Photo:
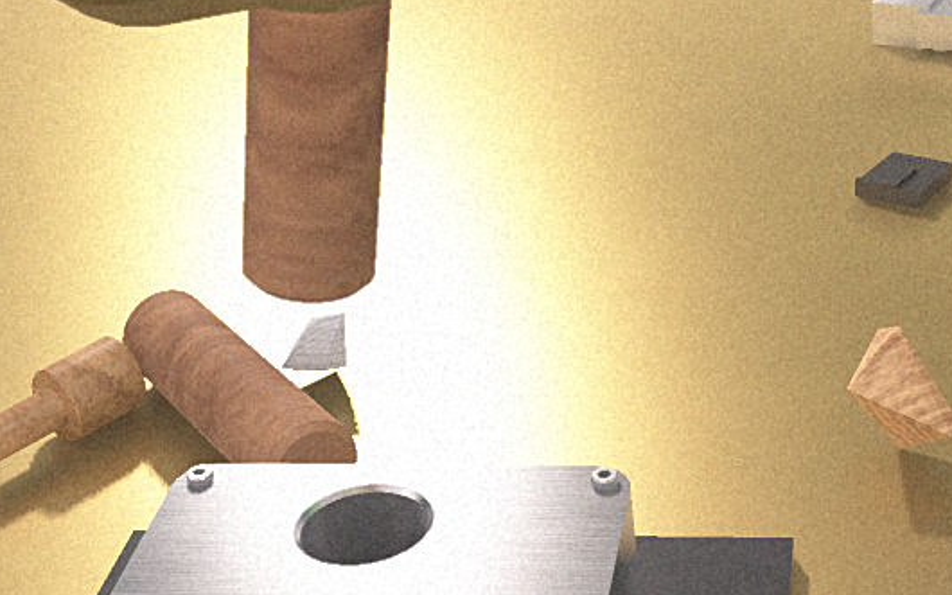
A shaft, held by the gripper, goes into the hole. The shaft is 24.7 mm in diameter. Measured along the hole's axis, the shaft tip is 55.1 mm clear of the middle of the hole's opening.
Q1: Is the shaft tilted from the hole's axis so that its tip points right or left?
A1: Left

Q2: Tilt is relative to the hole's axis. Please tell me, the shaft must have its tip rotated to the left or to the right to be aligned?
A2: To the right.

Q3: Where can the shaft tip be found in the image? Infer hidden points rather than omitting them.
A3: [308, 279]

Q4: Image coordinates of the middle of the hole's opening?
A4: [363, 523]

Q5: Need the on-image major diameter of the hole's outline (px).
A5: 131 px

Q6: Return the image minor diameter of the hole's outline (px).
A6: 73 px

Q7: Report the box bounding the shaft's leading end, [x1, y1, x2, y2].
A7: [252, 256, 364, 303]

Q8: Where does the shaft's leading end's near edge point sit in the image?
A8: [312, 303]

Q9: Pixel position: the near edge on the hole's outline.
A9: [370, 560]

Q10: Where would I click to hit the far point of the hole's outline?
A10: [357, 488]

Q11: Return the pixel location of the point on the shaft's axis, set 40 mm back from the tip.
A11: [317, 74]

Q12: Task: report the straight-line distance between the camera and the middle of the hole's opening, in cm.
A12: 40.0 cm

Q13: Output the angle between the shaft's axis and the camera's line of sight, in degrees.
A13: 64.9°

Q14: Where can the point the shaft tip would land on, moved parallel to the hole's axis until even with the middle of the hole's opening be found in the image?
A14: [350, 525]
